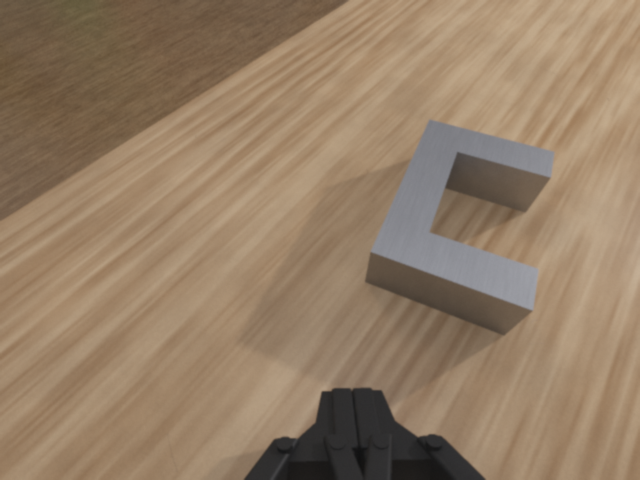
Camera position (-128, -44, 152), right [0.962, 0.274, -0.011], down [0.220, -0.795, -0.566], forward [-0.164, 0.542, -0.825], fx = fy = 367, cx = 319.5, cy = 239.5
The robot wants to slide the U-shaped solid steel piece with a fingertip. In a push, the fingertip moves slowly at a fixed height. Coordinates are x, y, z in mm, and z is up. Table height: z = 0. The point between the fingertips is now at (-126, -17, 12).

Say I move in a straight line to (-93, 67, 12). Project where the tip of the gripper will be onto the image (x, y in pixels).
(461, 235)

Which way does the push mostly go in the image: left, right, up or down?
up

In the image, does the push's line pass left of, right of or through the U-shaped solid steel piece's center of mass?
Right of it

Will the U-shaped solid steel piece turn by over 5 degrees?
Yes
